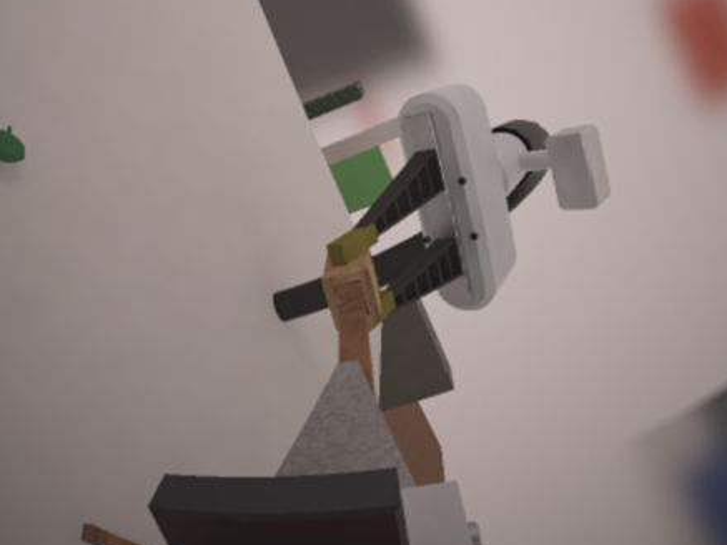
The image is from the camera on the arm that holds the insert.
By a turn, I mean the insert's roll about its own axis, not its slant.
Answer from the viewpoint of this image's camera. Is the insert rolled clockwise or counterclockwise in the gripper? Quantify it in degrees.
0 degrees
